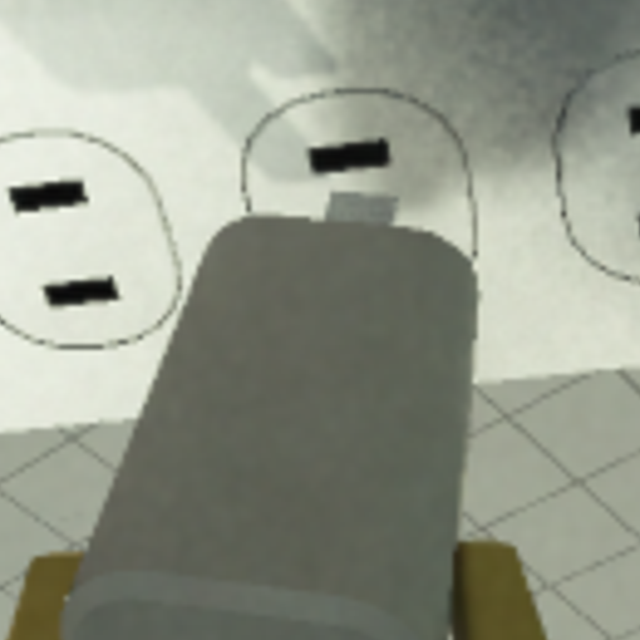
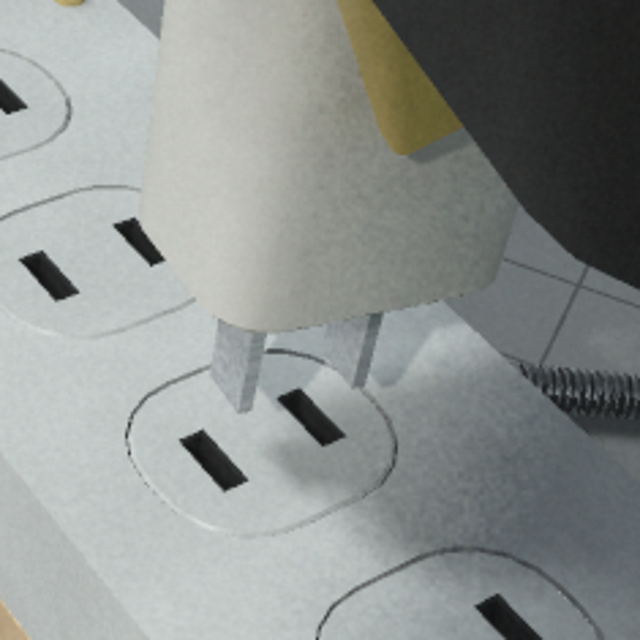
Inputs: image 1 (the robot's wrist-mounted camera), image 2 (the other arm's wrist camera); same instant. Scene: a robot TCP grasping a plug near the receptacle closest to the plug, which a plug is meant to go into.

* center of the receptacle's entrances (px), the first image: (360, 208)
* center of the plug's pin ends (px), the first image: (364, 253)
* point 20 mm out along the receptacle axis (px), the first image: (354, 338)
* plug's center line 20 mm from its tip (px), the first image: (332, 388)
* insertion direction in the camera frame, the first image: [0.06, -0.52, 0.85]
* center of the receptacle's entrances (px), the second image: (262, 438)
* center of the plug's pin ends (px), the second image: (286, 383)
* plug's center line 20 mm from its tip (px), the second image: (323, 211)
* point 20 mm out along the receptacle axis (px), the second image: (299, 294)
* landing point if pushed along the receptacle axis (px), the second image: (271, 440)
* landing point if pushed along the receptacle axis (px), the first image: (366, 202)
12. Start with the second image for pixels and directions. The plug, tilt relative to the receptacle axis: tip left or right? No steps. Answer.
right
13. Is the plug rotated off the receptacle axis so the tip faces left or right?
right
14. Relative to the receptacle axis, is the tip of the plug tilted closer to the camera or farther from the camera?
closer
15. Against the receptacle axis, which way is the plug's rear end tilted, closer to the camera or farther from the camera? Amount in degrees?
6° farther
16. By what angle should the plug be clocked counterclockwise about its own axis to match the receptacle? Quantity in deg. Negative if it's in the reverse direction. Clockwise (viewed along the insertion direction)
11
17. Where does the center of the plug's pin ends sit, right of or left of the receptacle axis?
right
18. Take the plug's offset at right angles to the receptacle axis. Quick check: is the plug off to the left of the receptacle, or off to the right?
It's off to the right.
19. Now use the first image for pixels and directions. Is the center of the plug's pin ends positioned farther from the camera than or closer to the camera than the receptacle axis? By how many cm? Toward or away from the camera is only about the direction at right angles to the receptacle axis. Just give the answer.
0.1 cm closer
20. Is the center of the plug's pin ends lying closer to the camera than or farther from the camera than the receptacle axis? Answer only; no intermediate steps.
closer
